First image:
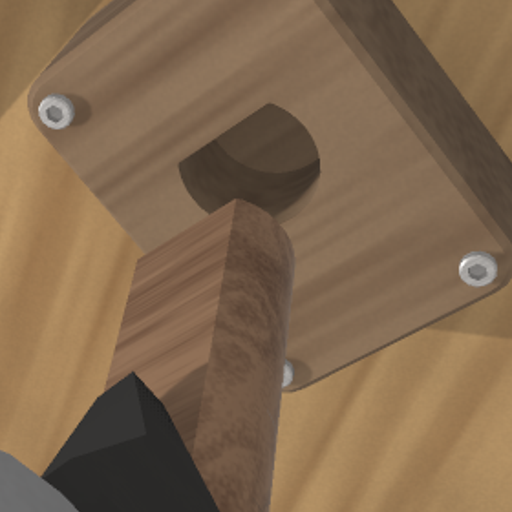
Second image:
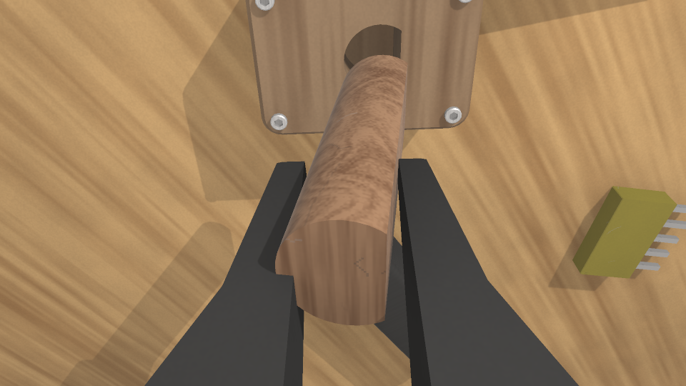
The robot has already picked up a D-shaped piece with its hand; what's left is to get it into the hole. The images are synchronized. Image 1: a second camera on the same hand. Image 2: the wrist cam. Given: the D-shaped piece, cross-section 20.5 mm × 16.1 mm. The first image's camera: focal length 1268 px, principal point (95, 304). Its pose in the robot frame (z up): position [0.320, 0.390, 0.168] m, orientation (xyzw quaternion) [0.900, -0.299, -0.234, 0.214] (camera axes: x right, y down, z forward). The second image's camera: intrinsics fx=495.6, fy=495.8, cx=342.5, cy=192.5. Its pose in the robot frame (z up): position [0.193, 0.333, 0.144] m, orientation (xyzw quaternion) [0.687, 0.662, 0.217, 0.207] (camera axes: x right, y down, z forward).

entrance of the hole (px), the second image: (379, 60)
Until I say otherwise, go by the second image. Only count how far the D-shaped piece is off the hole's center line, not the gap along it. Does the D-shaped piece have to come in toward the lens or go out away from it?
out
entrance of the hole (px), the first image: (248, 165)
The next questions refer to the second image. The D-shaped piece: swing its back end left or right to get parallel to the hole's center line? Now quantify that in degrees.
right, 10°
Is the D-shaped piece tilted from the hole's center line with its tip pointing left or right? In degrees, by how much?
right, 10°
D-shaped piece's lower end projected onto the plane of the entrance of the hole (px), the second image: (374, 60)
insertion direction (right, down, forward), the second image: [-0.03, -0.57, 0.82]
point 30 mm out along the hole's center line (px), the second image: (390, 105)
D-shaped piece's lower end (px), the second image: (382, 95)
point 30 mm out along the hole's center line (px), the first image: (201, 269)
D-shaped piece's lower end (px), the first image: (215, 259)
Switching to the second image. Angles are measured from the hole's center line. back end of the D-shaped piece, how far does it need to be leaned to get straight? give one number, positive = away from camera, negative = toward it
+3°
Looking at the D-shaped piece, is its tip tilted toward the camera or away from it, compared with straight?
away
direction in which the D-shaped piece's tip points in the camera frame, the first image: [0.18, -0.65, 0.74]
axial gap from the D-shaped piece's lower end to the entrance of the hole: 25 mm
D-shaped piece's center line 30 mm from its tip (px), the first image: (184, 425)
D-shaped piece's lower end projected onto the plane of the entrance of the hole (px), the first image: (252, 173)
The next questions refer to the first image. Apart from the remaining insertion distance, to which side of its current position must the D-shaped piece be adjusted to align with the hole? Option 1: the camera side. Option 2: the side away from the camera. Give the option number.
1
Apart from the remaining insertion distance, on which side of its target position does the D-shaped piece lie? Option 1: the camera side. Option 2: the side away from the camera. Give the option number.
2
